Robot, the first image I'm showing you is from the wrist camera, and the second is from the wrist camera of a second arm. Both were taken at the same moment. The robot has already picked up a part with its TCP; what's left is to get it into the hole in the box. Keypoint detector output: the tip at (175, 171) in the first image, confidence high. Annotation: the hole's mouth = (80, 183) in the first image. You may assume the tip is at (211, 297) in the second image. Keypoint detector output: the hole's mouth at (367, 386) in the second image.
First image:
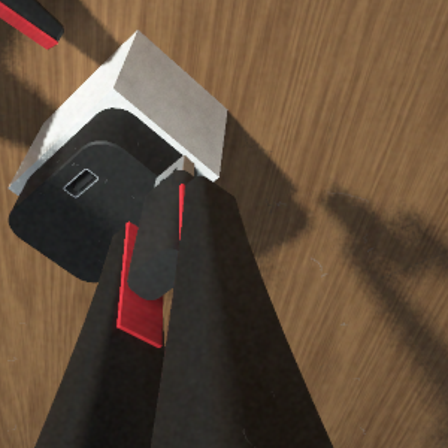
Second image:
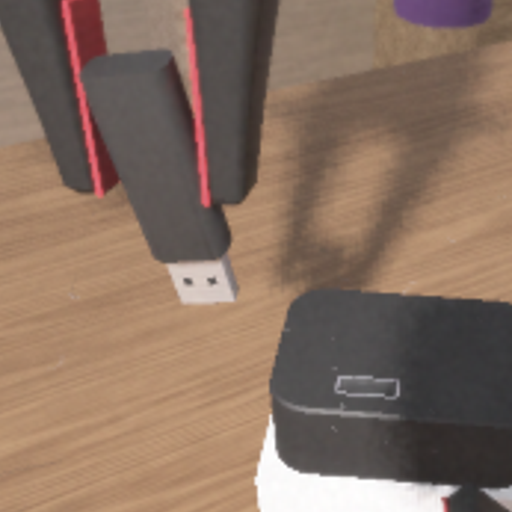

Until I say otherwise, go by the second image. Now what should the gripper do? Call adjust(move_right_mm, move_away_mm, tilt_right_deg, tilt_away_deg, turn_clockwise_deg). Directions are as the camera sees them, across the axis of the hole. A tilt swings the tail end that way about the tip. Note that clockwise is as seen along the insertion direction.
adjust(32.2, -18.9, 10, 2, -1)
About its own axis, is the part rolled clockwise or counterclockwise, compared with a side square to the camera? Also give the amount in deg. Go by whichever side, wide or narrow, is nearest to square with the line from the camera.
Clockwise, 26°
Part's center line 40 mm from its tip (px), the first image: (162, 254)
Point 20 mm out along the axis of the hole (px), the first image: (64, 224)
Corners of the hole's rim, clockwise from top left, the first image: (63, 188), (86, 169), (98, 178), (75, 197)
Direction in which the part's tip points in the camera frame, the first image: [0.09, -0.46, 0.89]
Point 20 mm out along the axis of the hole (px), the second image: (370, 308)
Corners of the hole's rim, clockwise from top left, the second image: (339, 376), (397, 381), (395, 396), (337, 392)
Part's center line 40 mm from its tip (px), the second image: (142, 110)
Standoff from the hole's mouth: 11 mm
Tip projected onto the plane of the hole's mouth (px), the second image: (217, 338)
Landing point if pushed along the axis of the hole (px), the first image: (180, 149)
